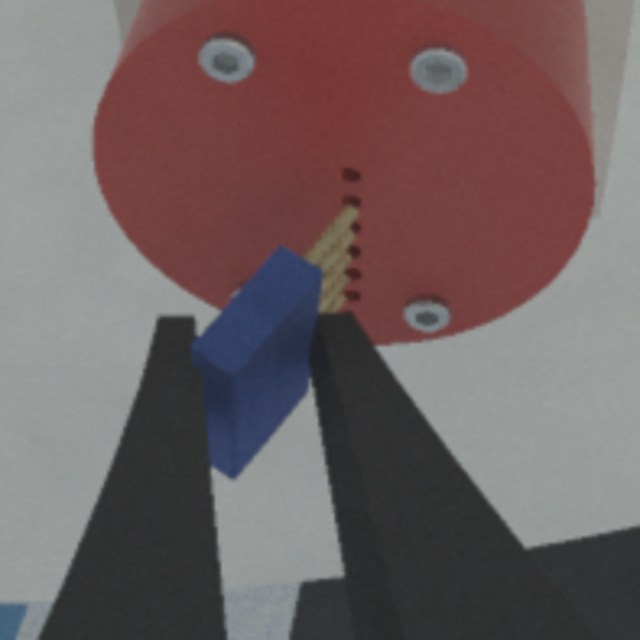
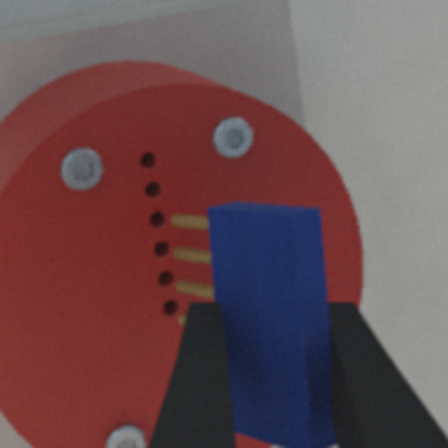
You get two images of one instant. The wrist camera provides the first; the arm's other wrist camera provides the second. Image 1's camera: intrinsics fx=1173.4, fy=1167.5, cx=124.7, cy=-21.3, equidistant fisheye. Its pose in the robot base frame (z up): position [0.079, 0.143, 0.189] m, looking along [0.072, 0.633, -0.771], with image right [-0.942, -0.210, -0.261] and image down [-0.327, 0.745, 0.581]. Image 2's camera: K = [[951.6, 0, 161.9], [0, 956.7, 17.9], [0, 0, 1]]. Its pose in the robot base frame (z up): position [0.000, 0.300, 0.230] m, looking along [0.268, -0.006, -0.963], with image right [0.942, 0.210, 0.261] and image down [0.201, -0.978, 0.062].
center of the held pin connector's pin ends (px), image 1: (343, 266)
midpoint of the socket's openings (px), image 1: (351, 240)
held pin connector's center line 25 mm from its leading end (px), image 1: (225, 407)
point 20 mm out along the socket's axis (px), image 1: (330, 354)
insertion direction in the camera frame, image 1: [0.26, -0.58, 0.77]
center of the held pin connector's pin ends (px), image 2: (182, 302)
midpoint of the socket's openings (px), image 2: (160, 235)
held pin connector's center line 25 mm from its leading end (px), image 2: (303, 327)
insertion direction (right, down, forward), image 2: [-0.26, -0.06, 0.96]
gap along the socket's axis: 11.2 mm
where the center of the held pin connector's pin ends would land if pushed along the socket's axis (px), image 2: (163, 279)
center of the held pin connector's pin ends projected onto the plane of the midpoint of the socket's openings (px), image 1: (354, 204)
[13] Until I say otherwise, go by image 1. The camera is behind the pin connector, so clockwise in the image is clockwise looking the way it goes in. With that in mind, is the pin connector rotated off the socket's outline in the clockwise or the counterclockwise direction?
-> It's rotated off in the clockwise direction.
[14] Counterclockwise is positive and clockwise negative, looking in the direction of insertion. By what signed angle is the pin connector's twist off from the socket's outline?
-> -8°
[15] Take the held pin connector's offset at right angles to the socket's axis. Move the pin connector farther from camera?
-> Yes
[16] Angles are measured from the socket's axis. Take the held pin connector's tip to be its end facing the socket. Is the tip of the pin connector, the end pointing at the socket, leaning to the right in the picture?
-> Yes
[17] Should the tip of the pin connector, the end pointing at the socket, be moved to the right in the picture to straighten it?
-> No
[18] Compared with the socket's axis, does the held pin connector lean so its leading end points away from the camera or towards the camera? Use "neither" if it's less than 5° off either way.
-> towards
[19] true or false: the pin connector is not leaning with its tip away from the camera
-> true
